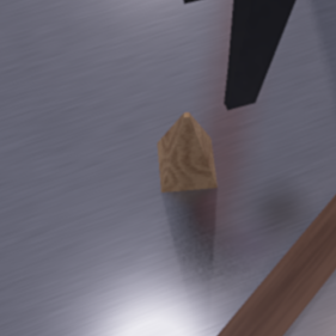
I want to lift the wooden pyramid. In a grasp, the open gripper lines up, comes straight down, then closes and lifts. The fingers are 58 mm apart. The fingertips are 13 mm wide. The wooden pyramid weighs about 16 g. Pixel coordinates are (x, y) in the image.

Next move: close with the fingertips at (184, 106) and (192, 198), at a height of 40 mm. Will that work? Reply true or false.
true
